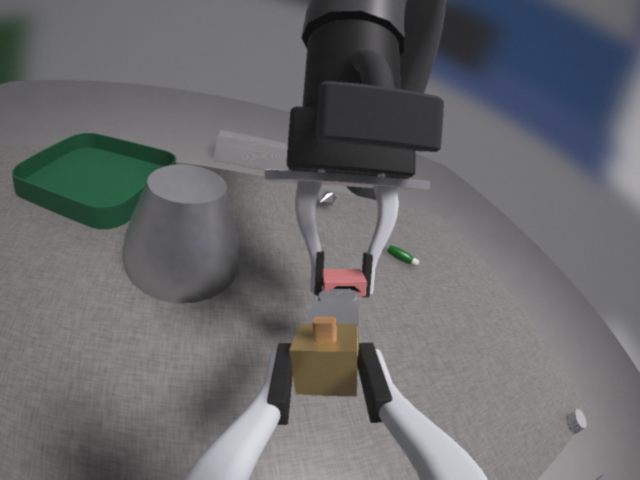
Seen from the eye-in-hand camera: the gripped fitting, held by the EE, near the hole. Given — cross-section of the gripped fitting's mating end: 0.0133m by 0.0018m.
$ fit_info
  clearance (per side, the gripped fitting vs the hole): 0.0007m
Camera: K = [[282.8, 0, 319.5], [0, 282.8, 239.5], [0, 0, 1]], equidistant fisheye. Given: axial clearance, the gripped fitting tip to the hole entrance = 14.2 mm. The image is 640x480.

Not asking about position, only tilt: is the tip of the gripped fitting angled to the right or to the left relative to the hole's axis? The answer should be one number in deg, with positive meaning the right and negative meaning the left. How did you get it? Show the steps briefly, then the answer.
Tip at (340, 290)
50 mm back along its center line: (330, 342)
If it were straight, that would be at (352, 342)
The difference has a component of 21.4 px to the left
At about 2.8 px/mm, that's 21.4 / 2.8 = 7.6 mm
Its tail end leans asin(7.6 / 50) = 9° that way, so its tip points to the right
So: 9

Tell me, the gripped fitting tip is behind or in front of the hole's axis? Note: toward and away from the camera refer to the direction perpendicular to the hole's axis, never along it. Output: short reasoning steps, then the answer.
Tip at (340, 290), hole at (345, 289)
Gap along the axis ≈ 14.2 mm
Pushed straight in, it lands at (338, 280)
Its miss has a component of 9.9 px toward the viewer
Scale that way ≈ 1.62 px/mm
Offset = 9.9 / 1.62 = 6.1 mm
So: In front

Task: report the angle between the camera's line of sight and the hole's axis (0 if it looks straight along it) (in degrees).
23°

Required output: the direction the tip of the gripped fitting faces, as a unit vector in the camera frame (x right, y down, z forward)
[0.13, -0.21, 0.97]

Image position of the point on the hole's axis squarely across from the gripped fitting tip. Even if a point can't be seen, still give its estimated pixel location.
(348, 299)
